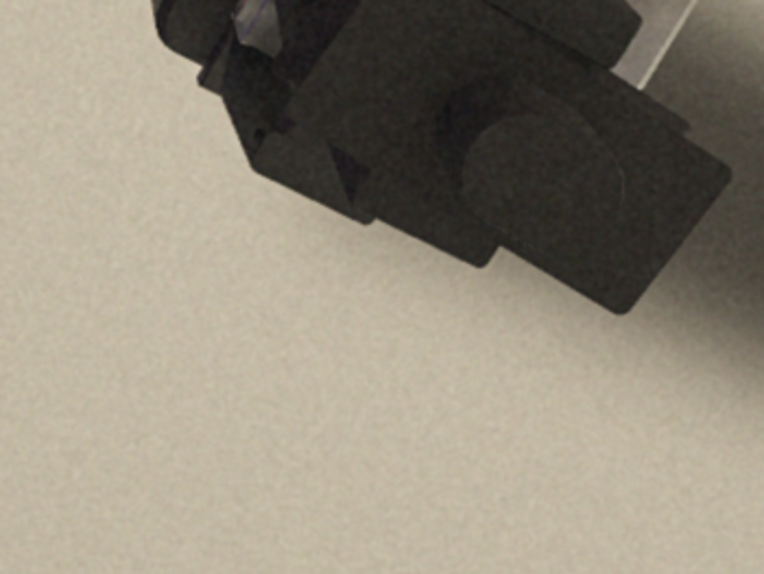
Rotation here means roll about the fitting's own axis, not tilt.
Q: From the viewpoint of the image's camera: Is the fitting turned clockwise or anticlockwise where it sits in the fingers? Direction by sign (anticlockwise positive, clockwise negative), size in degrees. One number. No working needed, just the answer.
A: -4
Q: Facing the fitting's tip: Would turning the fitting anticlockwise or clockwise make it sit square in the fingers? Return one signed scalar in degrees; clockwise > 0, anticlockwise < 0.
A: -4
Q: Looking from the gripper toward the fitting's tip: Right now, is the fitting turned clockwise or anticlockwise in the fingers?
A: anticlockwise
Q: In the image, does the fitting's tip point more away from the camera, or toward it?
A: toward
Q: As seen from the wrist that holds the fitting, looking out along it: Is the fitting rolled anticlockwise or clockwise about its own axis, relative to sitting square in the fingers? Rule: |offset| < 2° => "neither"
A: anticlockwise
